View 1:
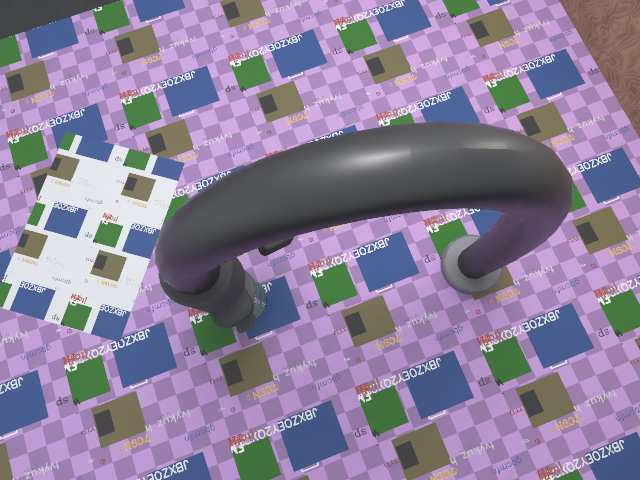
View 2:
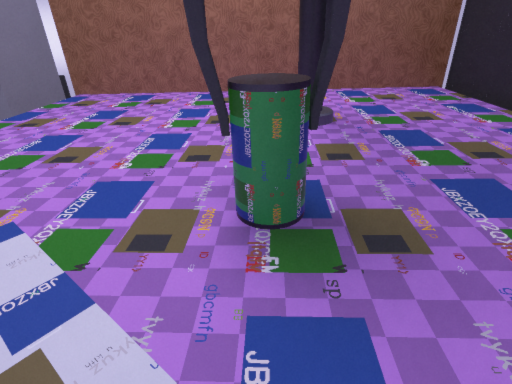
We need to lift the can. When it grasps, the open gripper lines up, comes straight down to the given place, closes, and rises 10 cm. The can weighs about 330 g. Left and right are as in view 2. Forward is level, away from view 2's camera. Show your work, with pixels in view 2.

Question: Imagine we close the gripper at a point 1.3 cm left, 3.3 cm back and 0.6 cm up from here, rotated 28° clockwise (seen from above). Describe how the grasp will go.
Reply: Open fingertips: [213, 132] and [298, 139]
Their height above the table: 8.5 cm
Way in: clear.
The fingers overlap it by 3.7 cm from their tips.
They meet a corner or a slope.
That's too steep for friction to hold.
Answer: It slips out as the fingers close.
